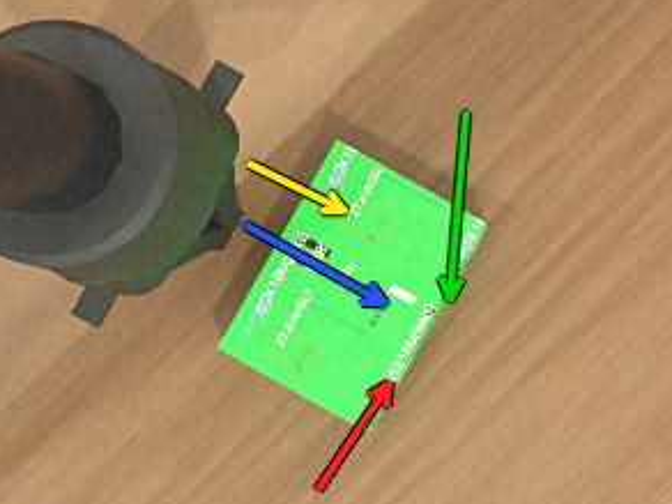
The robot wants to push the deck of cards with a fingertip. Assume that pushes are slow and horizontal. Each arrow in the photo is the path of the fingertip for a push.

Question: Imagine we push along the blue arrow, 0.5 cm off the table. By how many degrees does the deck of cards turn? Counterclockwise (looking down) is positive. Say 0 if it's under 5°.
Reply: 0
